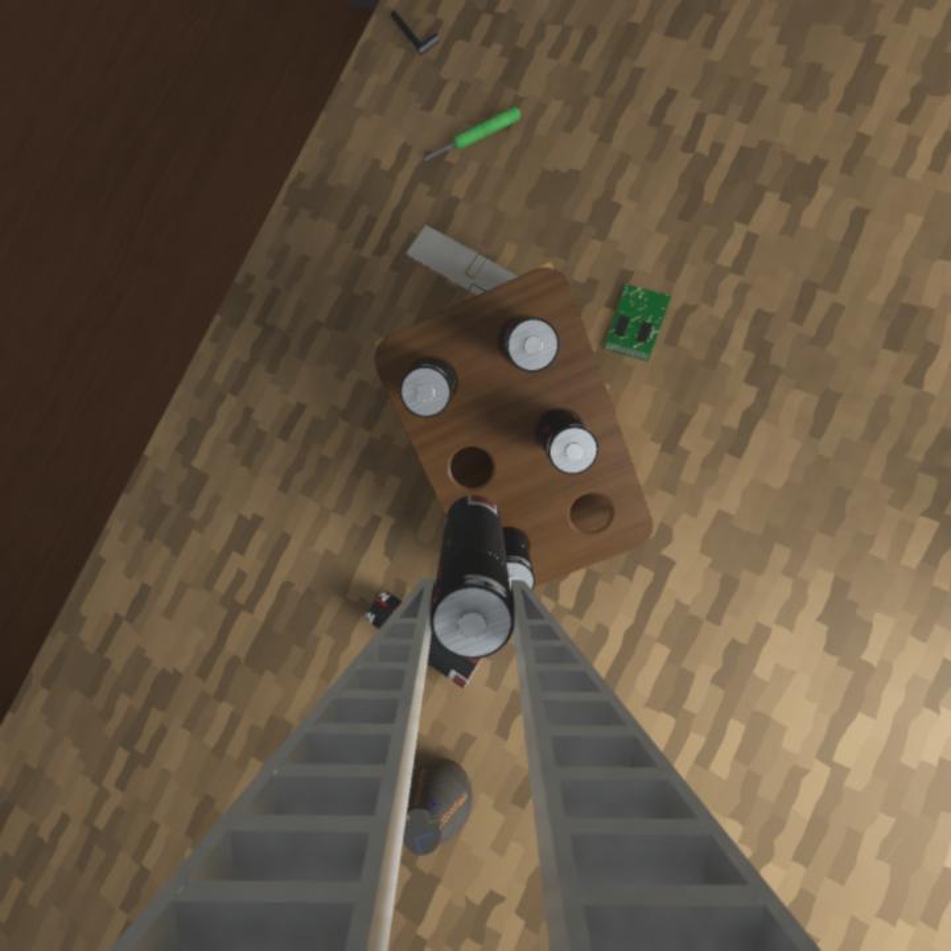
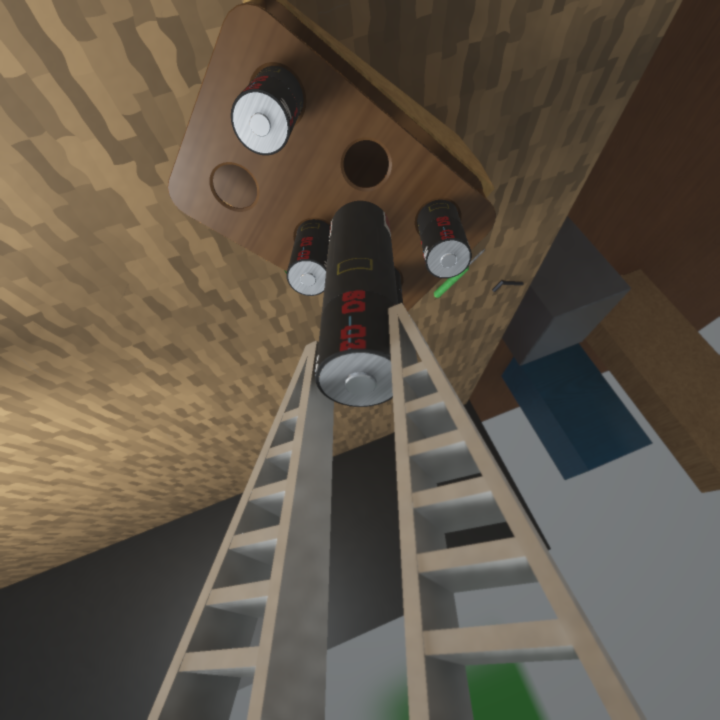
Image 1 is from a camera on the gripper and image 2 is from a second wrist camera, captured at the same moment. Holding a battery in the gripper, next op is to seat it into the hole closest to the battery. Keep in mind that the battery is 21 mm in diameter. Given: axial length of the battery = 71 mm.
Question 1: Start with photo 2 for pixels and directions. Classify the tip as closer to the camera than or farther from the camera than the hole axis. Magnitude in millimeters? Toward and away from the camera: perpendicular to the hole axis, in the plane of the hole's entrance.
1.4 mm closer
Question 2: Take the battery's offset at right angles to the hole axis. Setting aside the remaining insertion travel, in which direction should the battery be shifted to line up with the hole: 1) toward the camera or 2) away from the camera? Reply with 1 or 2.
2
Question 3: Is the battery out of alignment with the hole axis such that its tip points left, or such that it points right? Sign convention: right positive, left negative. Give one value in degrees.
-1
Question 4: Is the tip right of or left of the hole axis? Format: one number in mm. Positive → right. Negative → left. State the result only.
-2.0
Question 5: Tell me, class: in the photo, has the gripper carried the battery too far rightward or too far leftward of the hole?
It has carried it too far leftward.
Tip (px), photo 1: [473, 521]
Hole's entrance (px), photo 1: [471, 468]
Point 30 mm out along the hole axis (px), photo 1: [471, 486]
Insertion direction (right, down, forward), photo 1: [0.00, -0.29, 0.96]
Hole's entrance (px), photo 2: [366, 165]
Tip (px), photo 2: [360, 229]
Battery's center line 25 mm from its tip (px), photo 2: [360, 269]
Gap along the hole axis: 64.5 mm
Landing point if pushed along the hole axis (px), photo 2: [361, 162]
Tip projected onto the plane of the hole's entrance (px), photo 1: [473, 472]
